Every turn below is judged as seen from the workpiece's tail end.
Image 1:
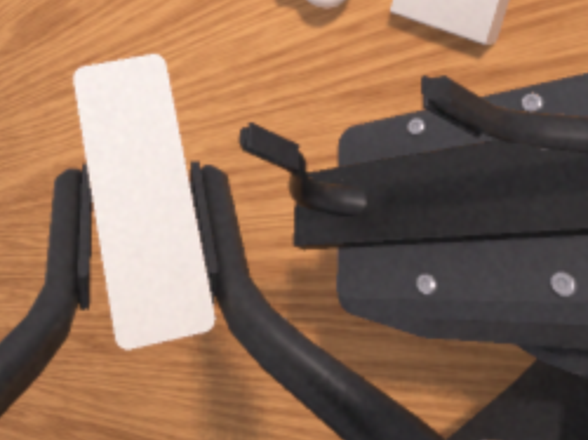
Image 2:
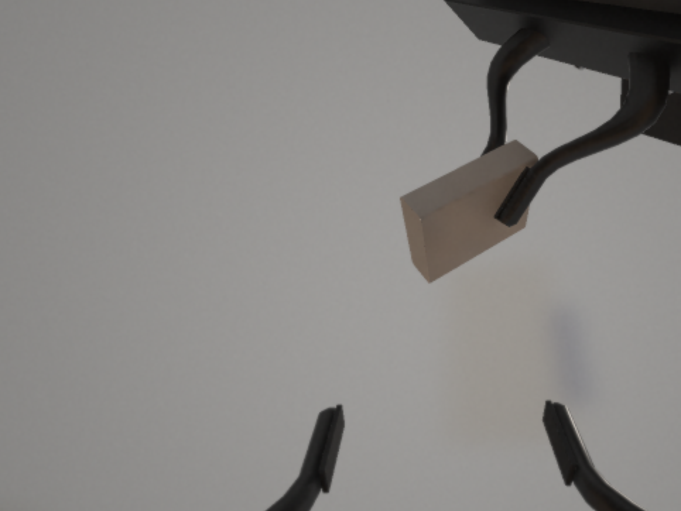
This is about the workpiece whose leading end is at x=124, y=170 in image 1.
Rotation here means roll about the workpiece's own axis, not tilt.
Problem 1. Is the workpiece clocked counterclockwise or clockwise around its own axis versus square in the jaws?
Counterclockwise
